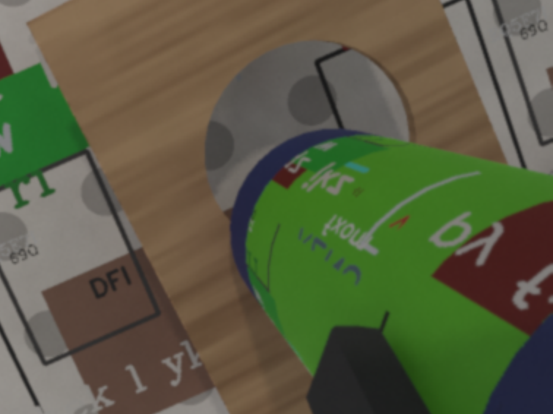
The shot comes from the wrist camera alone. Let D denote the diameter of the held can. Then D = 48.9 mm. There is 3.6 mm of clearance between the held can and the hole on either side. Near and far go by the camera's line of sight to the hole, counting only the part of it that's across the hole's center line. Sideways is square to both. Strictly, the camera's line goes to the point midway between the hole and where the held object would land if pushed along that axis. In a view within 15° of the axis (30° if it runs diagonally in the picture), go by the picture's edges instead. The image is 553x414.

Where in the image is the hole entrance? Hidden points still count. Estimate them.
(311, 149)
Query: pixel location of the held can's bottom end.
(327, 226)
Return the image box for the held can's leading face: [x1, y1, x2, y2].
[235, 136, 419, 315]
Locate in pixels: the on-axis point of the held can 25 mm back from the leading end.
(392, 269)
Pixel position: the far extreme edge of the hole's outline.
(401, 196)
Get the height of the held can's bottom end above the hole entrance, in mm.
9 mm
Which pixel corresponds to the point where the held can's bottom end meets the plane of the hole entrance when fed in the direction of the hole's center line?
(308, 214)
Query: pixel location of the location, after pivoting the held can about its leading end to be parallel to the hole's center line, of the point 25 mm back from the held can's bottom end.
(398, 273)
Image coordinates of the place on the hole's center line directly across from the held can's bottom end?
(330, 156)
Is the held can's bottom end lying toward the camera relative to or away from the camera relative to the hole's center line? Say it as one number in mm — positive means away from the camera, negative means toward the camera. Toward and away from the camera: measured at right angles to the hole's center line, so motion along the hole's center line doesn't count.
8
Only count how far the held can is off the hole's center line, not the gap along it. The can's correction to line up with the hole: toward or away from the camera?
Toward
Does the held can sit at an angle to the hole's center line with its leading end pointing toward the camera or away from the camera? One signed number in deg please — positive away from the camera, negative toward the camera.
3
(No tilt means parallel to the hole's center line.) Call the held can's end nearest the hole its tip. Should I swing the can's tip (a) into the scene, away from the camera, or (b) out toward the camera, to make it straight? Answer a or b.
b
